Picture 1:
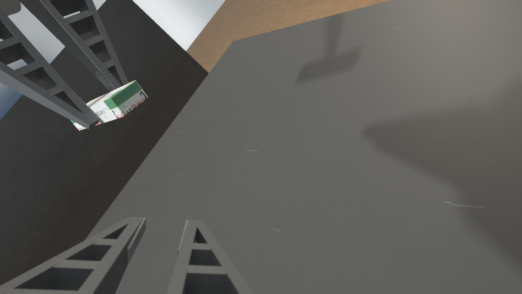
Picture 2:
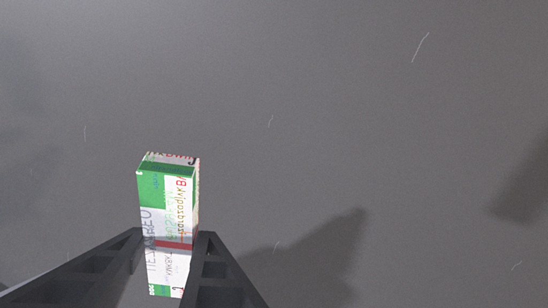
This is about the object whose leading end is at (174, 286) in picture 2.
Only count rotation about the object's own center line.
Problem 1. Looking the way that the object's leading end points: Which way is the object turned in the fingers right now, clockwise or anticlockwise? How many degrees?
Clockwise, 5 degrees

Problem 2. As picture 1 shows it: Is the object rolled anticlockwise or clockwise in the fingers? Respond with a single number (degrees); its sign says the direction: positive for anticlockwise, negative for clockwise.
+5

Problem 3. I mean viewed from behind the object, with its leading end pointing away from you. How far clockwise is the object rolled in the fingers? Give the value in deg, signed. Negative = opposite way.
+5

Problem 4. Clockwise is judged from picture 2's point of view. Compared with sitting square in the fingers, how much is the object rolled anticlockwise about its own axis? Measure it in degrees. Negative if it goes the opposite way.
-5

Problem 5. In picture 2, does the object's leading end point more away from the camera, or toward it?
Away
